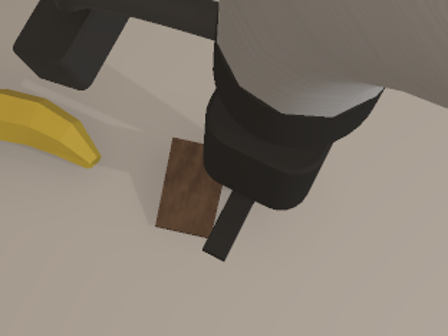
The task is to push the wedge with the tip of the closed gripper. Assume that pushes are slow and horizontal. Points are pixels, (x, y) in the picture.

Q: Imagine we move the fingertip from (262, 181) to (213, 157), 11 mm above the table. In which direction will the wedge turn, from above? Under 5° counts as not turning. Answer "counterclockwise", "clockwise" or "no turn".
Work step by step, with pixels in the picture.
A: In the picture, it goes mostly left.
The center of mass is at (194, 180).
The push's line passes above the center of mass.
Pushing left, above the center of mass, turns it counterclockwise.
Answer: counterclockwise
